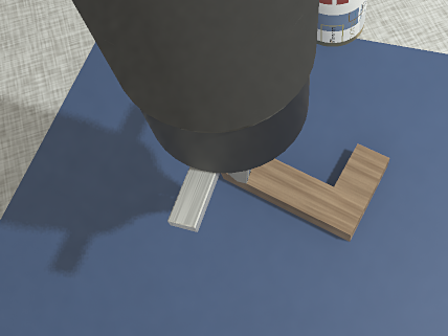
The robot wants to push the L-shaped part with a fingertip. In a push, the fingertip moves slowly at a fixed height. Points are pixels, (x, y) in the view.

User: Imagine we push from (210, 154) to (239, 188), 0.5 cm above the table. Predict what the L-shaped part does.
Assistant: It slides, and turns counterclockwise by about 10° (seen from above).
